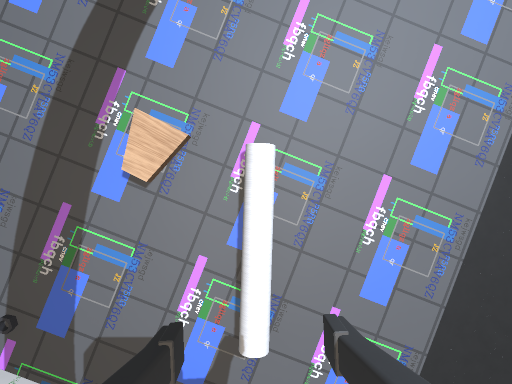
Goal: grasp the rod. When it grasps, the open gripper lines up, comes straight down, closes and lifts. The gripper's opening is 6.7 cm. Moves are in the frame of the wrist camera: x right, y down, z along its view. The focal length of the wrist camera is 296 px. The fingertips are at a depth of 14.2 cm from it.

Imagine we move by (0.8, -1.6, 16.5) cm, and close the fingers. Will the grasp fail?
No.
